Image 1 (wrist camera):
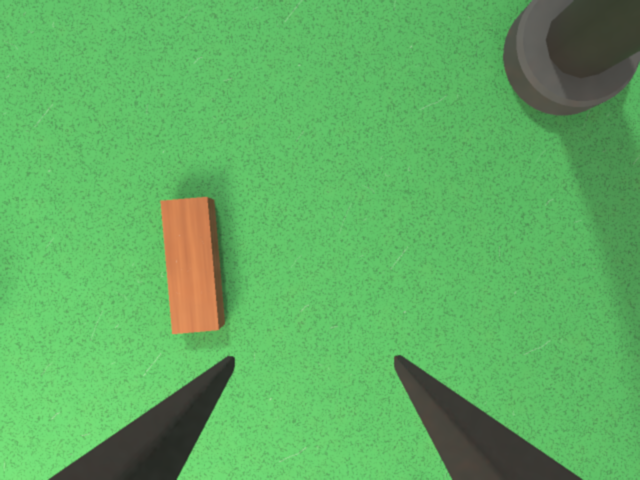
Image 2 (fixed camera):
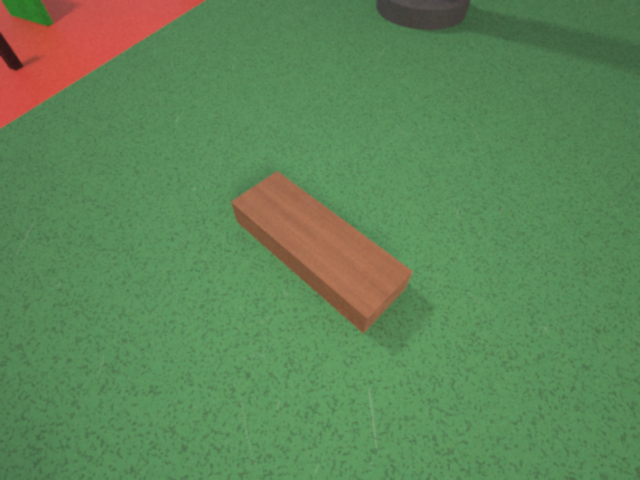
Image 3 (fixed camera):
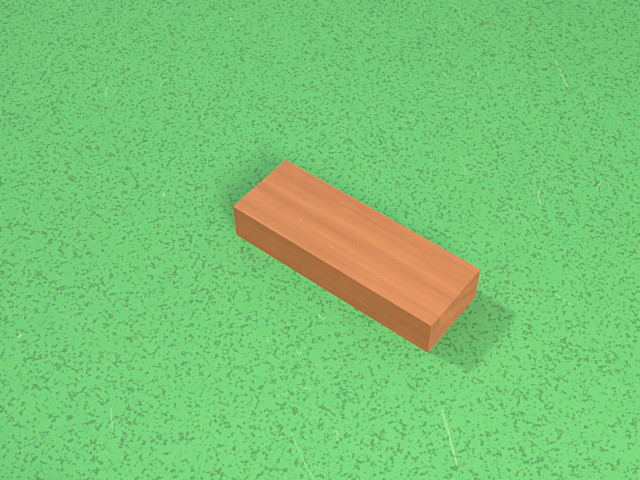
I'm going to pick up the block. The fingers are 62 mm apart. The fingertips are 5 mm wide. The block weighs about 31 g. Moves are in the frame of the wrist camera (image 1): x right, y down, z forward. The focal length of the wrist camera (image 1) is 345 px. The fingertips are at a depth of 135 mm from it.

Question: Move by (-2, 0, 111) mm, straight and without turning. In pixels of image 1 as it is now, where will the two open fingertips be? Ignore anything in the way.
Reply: (271, 306) and (358, 306)

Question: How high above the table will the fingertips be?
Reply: 12 mm

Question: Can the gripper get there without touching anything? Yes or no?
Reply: Yes
